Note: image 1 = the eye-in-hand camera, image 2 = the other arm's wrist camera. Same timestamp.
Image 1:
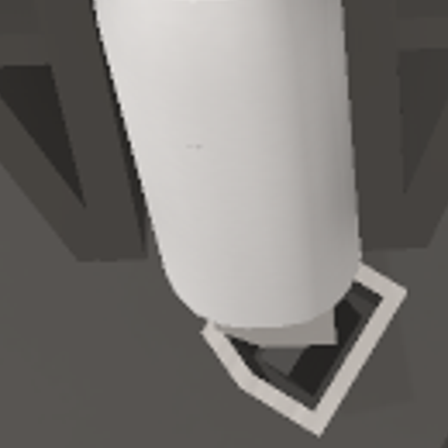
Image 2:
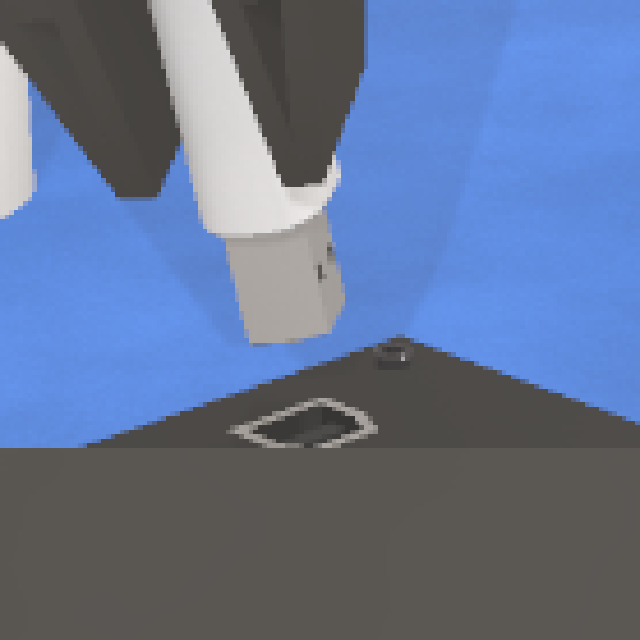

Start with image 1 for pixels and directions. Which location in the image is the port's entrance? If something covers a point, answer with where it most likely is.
(297, 323)
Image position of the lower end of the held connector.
(274, 285)
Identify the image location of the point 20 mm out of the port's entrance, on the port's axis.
(244, 272)
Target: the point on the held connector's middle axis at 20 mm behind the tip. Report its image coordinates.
(253, 165)
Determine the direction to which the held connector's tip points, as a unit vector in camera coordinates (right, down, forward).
[0.03, 0.44, 0.90]
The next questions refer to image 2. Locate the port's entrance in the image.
(310, 427)
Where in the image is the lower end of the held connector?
(300, 321)
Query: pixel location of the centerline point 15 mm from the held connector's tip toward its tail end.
(265, 173)
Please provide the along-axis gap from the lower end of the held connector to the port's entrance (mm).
10
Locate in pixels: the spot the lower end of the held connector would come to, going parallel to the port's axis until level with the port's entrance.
(305, 430)
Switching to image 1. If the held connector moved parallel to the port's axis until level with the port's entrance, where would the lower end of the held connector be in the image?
(300, 311)
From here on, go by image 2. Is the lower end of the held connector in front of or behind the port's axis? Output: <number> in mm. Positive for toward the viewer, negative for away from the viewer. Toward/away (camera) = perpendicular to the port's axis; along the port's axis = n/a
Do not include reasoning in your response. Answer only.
1
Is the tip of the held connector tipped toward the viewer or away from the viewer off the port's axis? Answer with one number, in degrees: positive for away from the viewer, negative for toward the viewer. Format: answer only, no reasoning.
7
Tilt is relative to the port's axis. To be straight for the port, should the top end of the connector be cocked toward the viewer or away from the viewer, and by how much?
Away from the viewer, 7°
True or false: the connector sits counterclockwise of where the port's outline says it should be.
True.
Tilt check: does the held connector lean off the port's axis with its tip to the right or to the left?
Right
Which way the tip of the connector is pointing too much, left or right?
It points too much to the right.
